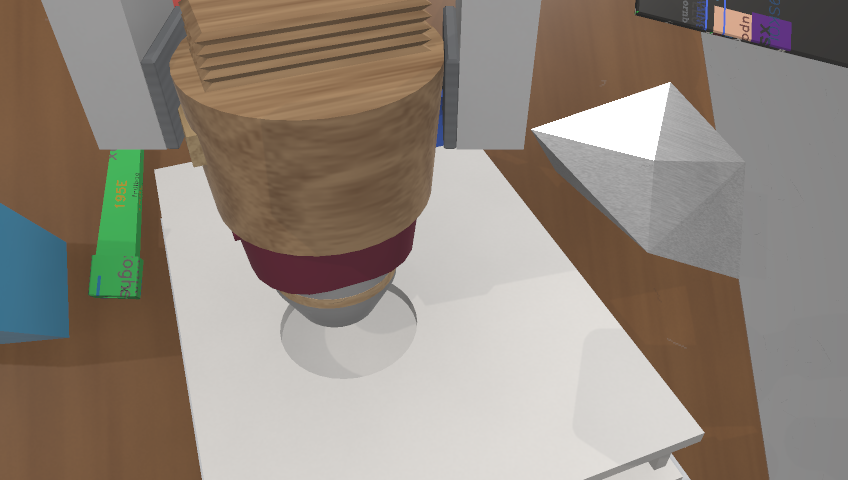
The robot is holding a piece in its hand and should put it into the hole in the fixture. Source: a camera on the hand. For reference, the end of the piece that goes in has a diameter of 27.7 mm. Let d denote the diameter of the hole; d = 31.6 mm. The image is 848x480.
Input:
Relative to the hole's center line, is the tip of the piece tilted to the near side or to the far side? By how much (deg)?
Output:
Near side, 1.4°
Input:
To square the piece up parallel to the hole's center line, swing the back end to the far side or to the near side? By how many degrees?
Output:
Near side, 1.4°
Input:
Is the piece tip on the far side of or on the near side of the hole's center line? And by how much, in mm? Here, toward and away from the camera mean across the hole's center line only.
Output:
Far side, 5.0 mm
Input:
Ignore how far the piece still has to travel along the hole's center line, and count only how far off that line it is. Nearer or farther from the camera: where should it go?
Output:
nearer
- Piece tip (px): (337, 298)
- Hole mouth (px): (349, 322)
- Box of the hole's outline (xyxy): [280, 274, 417, 378]
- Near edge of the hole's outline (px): (355, 377)
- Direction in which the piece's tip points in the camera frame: [0.00, 0.76, 0.65]
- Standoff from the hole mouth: 3.4 mm
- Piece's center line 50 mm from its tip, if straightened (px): (315, 113)
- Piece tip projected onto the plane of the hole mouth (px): (339, 308)
